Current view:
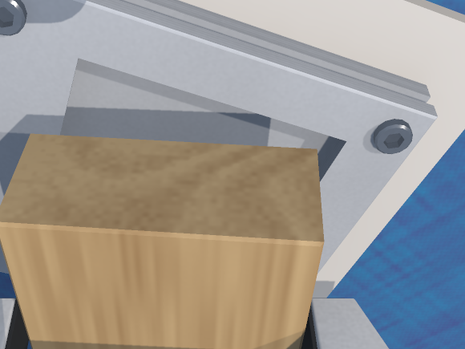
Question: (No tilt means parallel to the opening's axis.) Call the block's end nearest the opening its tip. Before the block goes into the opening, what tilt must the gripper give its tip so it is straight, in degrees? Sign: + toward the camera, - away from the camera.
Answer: +2°
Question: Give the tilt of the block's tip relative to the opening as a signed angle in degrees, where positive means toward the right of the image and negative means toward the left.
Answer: +3°
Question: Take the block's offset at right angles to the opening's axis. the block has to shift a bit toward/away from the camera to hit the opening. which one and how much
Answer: away, 1.8 mm
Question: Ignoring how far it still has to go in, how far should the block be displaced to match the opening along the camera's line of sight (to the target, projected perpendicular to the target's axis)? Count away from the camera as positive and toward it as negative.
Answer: +1.8 mm
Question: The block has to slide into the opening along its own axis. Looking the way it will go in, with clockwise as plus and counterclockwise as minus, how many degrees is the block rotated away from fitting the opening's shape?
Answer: -19°
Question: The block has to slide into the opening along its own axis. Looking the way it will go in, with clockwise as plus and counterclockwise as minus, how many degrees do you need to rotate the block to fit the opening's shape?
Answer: +19°
